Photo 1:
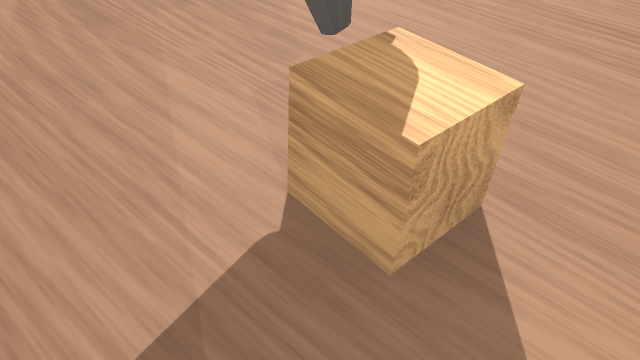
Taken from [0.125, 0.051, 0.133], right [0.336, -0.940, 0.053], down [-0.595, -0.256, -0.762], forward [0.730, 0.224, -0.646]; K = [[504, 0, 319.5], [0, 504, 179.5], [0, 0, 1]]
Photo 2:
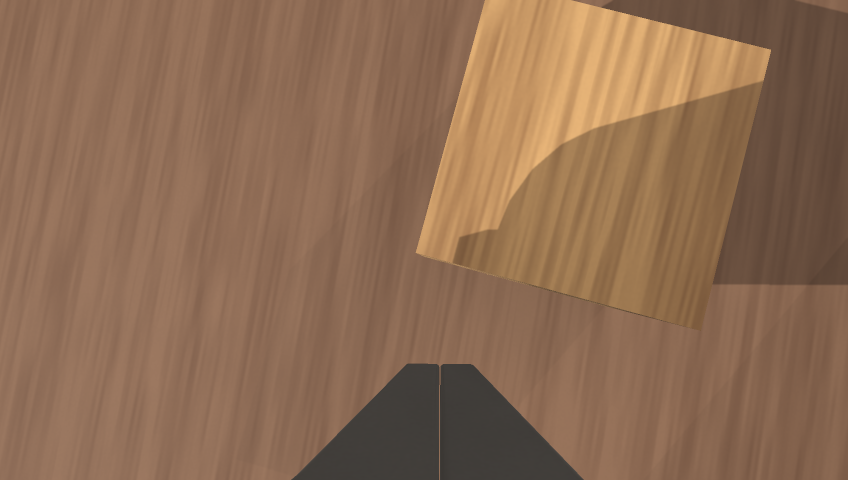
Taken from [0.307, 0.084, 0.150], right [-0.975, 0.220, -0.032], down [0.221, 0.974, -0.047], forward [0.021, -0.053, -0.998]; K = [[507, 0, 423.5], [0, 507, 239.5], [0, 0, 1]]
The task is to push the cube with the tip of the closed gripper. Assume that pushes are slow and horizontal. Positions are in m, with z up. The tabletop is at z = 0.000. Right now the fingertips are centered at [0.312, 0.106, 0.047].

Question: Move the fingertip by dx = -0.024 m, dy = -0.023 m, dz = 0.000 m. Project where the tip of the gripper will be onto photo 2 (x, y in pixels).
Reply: [532, 235]

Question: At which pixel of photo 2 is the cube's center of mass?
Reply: [559, 176]

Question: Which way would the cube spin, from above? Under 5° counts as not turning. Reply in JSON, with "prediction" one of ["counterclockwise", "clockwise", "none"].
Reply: {"prediction": "none"}
